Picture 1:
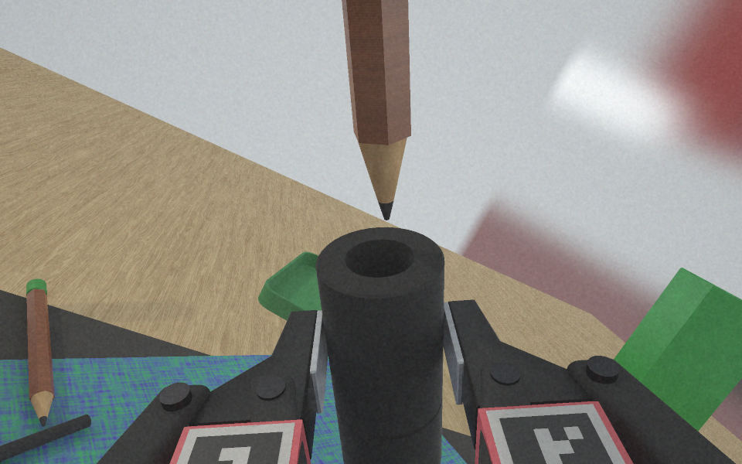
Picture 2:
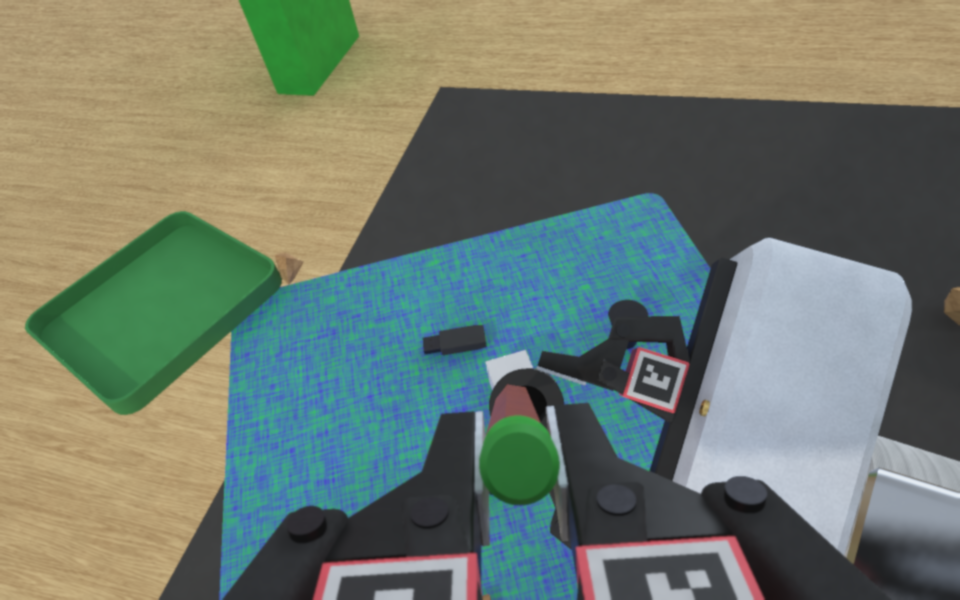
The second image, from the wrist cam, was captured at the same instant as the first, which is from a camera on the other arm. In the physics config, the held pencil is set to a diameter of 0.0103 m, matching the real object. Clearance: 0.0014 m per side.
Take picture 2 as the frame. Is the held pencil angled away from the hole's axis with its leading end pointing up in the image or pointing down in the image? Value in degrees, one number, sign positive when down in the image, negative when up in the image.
-2
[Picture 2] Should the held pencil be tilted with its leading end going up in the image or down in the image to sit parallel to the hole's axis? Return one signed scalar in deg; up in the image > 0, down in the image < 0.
-2
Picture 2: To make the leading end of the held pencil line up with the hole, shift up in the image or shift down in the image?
down
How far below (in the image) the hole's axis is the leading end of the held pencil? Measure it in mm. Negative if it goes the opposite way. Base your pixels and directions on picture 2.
-3.2
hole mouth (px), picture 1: (379, 257)
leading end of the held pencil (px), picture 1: (386, 218)
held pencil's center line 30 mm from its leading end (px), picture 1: (377, 54)
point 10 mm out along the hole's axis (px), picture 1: (376, 209)
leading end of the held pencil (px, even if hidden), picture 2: (513, 397)
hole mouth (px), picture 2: (526, 406)
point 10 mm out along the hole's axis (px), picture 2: (525, 408)
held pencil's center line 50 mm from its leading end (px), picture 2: (515, 413)
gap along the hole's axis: 5.6 mm
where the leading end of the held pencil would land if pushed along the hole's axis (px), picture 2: (514, 396)
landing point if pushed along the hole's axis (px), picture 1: (388, 244)
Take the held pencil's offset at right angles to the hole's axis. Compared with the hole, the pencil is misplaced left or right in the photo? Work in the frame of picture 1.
Right
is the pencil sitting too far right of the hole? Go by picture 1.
yes
